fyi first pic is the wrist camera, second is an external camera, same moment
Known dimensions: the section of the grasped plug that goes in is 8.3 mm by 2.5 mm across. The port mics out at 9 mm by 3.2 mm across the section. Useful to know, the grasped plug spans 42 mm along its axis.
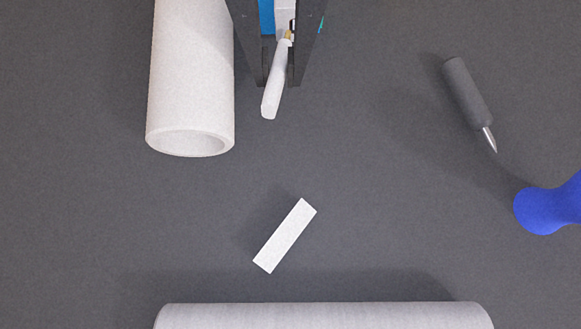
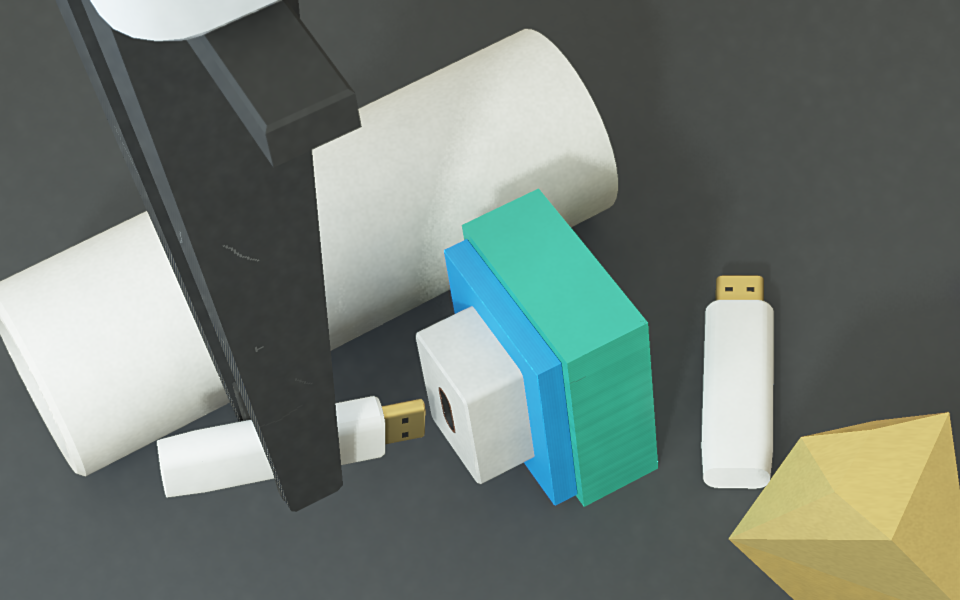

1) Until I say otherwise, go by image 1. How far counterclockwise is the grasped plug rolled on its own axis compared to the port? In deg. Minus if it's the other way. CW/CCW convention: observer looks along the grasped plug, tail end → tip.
-2

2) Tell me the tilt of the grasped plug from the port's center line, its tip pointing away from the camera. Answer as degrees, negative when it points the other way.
+9

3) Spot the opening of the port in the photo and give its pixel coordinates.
(293, 26)

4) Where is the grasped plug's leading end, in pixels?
(288, 36)

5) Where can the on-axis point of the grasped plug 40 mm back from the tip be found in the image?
(269, 107)

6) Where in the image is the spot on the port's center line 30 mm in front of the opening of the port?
(295, 85)

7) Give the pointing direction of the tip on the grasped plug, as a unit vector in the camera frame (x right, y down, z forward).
[0.19, -0.89, 0.40]

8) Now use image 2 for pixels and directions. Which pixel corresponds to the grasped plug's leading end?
(423, 417)

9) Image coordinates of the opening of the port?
(447, 410)

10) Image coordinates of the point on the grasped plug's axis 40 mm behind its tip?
(174, 466)

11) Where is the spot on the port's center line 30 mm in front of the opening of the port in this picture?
(277, 495)

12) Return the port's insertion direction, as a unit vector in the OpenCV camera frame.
[0.87, -0.43, 0.24]

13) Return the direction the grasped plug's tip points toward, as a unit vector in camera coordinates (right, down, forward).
[0.96, -0.18, 0.21]

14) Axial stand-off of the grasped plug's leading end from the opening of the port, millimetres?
3.3 mm

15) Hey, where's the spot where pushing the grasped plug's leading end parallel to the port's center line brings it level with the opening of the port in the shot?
(441, 408)

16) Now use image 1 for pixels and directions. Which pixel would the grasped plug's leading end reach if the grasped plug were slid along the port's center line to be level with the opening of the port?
(288, 30)
